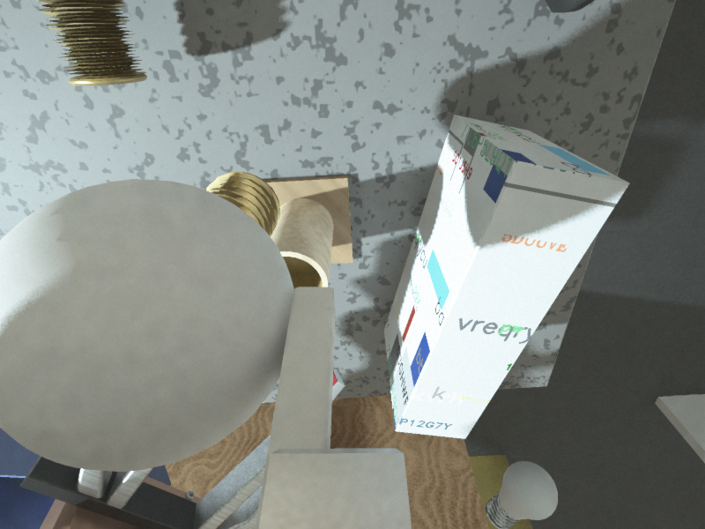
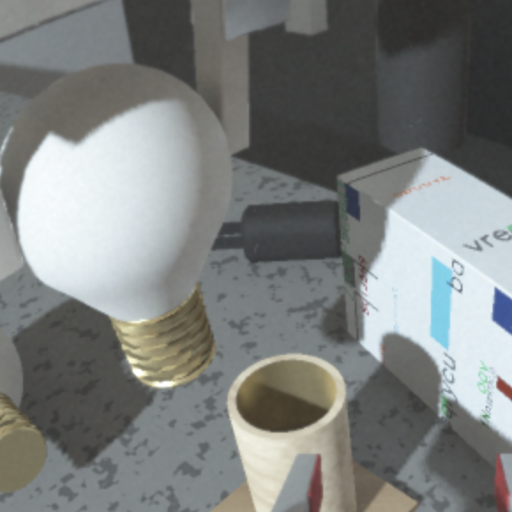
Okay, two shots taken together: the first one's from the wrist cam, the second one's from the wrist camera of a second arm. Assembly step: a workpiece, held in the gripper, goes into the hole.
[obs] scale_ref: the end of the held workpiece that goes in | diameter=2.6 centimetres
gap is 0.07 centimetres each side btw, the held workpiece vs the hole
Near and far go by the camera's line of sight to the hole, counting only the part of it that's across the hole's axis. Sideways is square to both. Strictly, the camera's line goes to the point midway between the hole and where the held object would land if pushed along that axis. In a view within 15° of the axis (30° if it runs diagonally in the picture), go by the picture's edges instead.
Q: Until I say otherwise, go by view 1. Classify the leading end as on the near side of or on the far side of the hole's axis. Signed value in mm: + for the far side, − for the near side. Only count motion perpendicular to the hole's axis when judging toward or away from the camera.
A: -27.1
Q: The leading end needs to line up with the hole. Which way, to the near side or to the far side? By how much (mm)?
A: Far side, 27.1 mm
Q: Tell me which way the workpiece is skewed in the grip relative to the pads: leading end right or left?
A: Right
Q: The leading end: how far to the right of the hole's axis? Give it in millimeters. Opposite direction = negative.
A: -25.8
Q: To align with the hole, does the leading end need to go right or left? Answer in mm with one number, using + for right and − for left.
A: 25.8
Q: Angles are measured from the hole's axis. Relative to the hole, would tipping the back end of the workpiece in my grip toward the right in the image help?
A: Yes
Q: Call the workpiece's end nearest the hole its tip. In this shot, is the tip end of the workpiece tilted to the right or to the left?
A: It's tilted to the right.
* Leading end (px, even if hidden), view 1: (245, 205)
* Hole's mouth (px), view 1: (289, 284)
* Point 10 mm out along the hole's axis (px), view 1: (285, 299)
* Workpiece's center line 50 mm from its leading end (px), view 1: (181, 290)
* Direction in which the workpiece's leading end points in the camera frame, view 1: [0.05, -0.54, 0.84]
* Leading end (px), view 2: (174, 357)
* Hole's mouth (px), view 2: (285, 394)
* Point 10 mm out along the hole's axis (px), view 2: (281, 367)
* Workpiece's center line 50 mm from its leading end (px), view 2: (124, 213)
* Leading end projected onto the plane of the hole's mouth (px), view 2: (175, 359)
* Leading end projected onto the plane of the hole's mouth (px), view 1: (246, 204)
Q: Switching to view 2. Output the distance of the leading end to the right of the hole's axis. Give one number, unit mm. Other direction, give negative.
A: -27.5
